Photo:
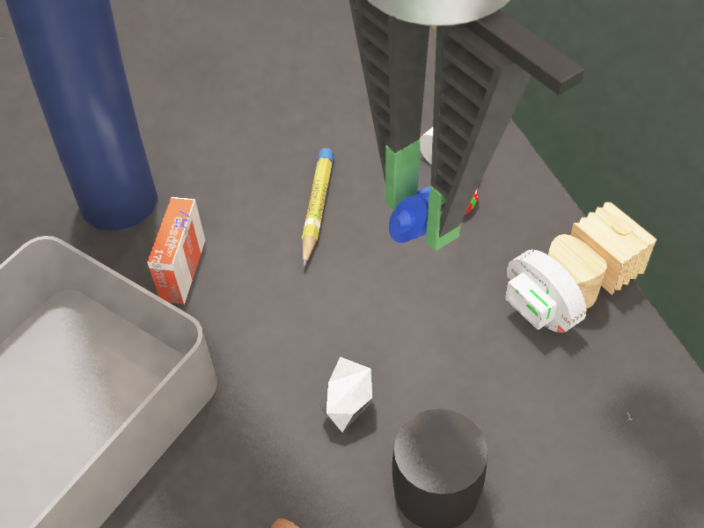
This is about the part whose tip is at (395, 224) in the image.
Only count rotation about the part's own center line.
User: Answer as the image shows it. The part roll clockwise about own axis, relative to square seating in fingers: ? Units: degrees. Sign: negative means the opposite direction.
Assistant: 27
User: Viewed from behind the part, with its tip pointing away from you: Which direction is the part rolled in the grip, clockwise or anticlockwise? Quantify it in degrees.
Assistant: Anticlockwise, 27°
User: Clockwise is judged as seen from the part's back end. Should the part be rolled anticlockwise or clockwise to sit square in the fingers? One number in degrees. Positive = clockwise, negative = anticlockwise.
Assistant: 27
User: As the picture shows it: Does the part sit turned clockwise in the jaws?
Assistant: Yes
